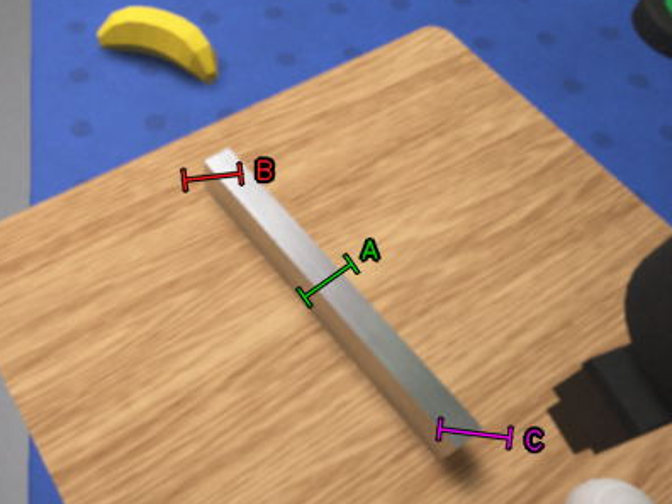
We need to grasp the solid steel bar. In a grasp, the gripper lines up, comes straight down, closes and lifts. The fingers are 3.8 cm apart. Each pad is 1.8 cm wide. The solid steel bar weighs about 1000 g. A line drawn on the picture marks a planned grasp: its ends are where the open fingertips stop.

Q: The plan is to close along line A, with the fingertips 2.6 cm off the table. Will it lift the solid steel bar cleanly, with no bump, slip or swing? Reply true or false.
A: true
